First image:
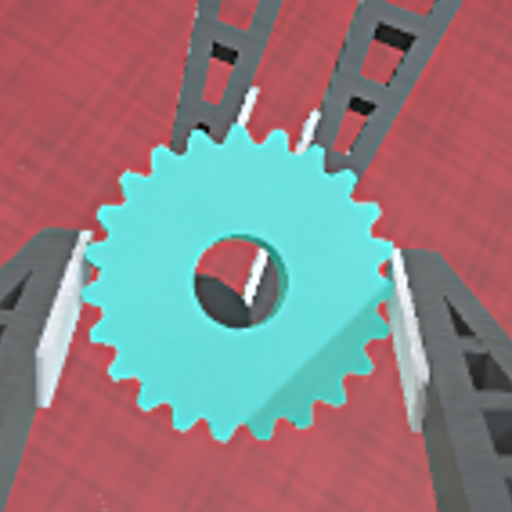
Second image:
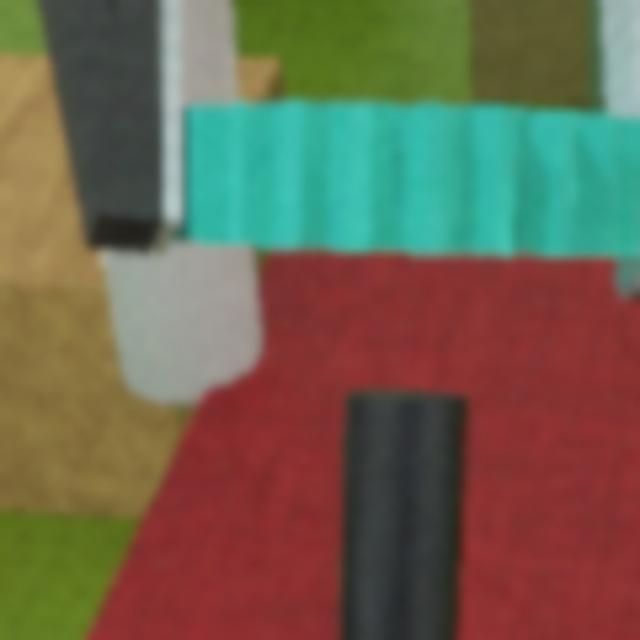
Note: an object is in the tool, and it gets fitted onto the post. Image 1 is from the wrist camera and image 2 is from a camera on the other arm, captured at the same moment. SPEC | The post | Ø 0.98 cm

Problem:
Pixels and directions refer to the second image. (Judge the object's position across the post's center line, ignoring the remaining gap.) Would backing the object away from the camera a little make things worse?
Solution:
No

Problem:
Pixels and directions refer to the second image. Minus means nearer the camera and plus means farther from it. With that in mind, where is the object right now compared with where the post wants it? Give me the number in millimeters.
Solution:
-5 mm

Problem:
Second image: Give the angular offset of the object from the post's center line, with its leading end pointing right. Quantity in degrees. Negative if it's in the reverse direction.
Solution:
0.0
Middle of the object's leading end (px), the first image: [234, 284]
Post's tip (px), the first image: [213, 321]
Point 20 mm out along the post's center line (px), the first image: [222, 319]
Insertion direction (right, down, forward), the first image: [-0.07, 0.10, 0.99]
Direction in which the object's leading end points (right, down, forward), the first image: [-0.07, 0.10, 0.99]
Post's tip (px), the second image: [406, 395]
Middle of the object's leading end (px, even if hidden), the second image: [406, 246]
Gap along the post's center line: 11 mm
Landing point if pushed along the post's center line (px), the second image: [401, 400]
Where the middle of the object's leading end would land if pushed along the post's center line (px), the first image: [228, 288]

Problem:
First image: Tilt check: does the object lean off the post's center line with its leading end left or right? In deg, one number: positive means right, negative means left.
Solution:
0.0
